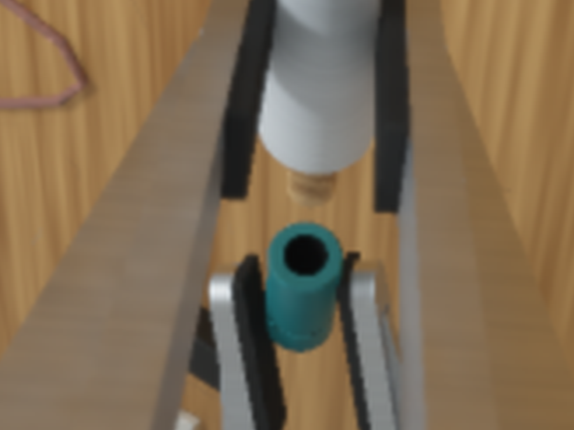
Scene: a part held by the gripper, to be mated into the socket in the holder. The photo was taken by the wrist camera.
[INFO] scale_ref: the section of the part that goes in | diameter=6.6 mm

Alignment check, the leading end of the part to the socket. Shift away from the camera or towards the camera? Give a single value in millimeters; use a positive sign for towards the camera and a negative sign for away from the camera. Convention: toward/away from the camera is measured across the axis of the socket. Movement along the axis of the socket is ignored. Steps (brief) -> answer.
Leading end at [311, 185], socket at [305, 255]
Gap along the axis ≈ 28.8 mm
Pushed straight in, it lands at [302, 280]
Its miss has a component of 25.4 px towards the camera
Scale that way ≈ 6.29 px/mm
Offset = 25.4 / 6.29 = 4.0 mm
=> -4.0
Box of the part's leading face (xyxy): [286, 163, 336, 208]
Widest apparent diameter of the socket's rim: 46 px
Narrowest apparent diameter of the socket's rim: 43 px
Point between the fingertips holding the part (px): [328, 1]
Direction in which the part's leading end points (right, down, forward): [-0.08, 0.65, 0.75]
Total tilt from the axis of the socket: 0 degrees
